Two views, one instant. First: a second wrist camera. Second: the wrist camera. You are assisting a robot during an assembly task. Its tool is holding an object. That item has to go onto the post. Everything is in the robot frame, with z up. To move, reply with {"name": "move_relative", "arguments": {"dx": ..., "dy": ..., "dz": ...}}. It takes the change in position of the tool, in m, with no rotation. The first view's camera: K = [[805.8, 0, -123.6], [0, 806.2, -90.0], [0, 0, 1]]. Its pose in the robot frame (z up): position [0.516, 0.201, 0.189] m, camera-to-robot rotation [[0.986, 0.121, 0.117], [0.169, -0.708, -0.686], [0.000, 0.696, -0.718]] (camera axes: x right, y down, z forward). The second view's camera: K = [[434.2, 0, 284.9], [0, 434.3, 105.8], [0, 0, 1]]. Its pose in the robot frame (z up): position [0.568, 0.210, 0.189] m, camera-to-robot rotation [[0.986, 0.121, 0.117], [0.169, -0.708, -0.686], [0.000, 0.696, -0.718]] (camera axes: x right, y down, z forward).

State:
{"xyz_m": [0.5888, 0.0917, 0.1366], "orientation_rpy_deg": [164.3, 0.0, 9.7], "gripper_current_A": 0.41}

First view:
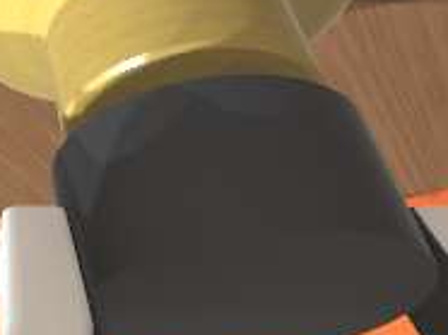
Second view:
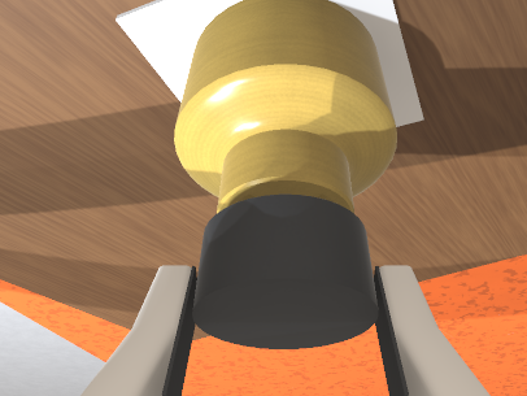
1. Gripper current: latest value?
0.41 A
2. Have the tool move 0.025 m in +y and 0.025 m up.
{"name": "move_relative", "arguments": {"dx": 0.0000, "dy": 0.0250, "dz": 0.0250}}
